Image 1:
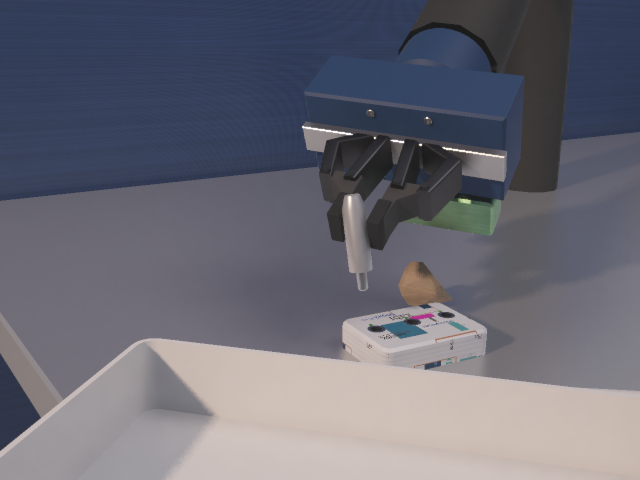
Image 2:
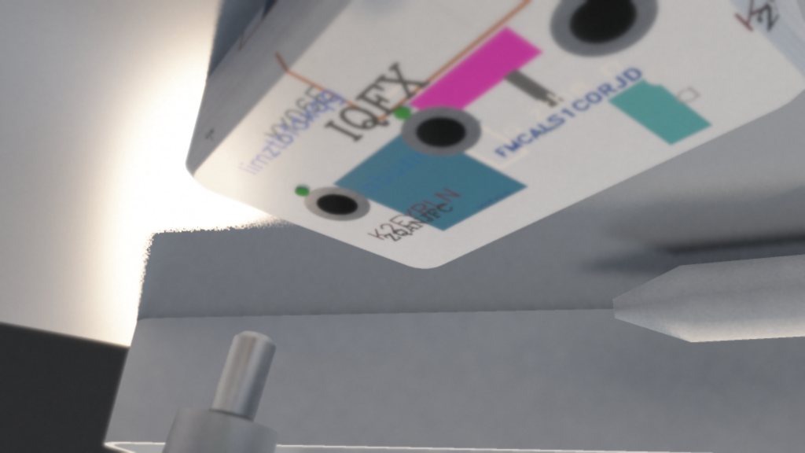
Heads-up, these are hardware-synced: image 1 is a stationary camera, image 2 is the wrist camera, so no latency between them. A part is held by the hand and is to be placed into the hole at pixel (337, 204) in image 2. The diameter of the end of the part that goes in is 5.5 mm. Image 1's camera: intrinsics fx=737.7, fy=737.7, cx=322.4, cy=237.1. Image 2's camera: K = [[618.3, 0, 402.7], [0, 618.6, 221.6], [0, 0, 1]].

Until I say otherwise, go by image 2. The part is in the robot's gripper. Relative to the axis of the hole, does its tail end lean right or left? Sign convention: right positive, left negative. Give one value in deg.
-9
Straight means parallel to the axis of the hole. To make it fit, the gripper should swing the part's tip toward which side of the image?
Left
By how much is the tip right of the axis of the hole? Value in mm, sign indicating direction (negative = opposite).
-8
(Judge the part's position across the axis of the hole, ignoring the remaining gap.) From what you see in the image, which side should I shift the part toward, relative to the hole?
The right
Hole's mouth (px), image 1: (376, 329)
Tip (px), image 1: (363, 289)
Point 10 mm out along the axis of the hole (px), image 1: (377, 311)
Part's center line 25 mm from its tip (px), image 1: (357, 244)
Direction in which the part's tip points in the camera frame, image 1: [0.12, 0.97, 0.20]
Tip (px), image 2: (257, 336)
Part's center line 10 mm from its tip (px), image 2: (231, 414)
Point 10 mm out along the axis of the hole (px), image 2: (330, 266)
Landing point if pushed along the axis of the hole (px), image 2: (279, 200)
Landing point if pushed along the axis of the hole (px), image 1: (362, 326)
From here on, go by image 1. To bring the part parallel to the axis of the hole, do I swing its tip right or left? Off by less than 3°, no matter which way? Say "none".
Left
